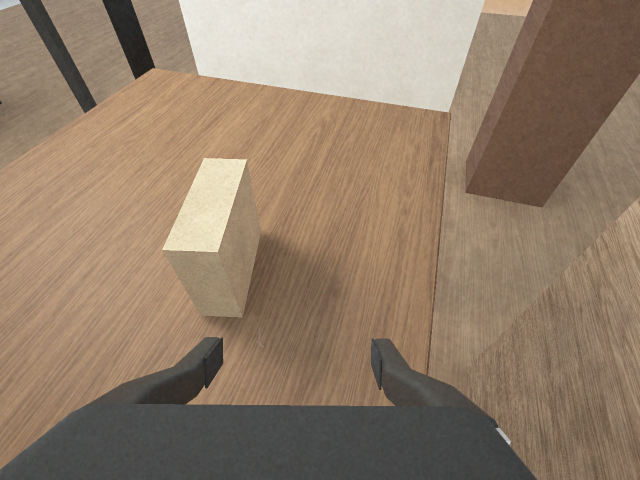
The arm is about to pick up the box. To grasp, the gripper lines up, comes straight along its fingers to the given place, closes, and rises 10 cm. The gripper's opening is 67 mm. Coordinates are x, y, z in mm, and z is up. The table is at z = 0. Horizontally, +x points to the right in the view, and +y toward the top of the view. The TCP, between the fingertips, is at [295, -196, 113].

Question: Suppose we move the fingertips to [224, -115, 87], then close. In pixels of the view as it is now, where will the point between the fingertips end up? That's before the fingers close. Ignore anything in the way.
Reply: [198, 247]

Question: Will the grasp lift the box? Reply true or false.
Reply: true
